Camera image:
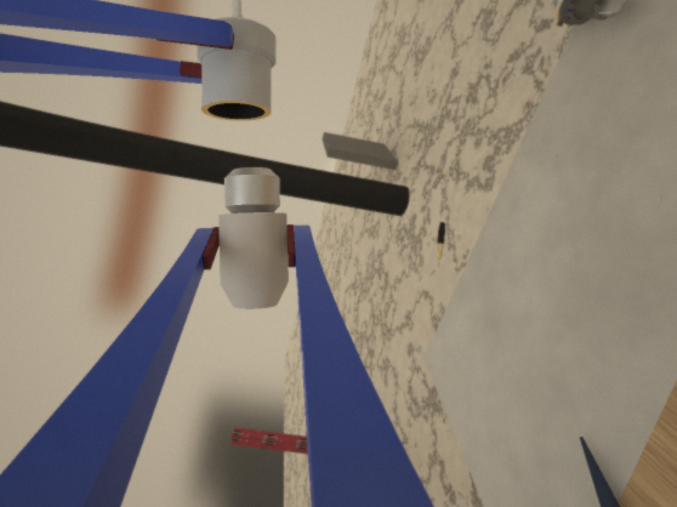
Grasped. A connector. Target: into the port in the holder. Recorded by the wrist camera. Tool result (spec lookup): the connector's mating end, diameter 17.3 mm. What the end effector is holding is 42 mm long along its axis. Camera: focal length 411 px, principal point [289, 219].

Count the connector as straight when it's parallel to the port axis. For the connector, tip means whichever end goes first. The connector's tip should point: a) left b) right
b
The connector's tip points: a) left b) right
a
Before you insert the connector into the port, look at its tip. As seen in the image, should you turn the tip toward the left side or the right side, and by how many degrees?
The right side, 2 degrees
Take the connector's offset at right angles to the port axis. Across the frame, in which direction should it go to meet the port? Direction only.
left
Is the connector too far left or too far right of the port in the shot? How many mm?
Right, 4.9 mm
